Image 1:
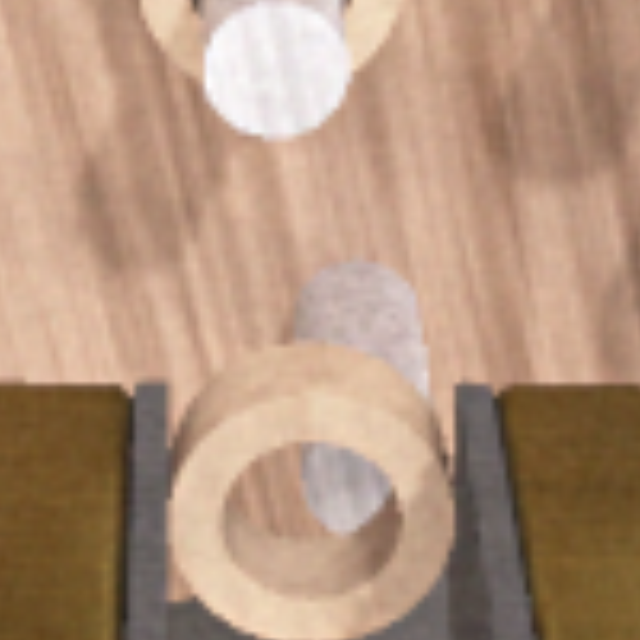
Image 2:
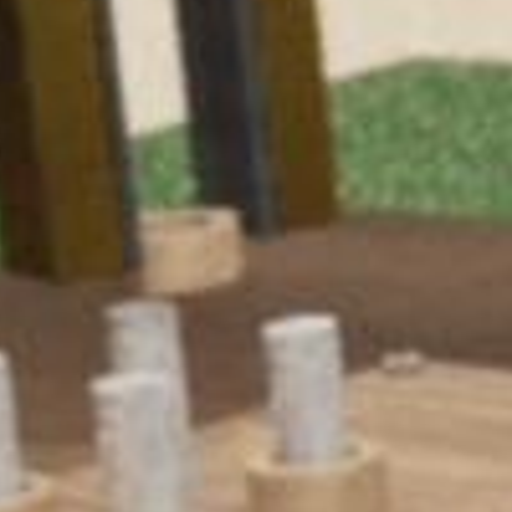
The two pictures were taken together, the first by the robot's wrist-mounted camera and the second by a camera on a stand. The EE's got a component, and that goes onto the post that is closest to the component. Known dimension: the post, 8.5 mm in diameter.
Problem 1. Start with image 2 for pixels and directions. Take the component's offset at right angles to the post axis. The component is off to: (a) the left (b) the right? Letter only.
b

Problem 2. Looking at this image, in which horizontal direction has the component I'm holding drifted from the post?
To the right.

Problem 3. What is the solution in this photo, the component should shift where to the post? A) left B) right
A
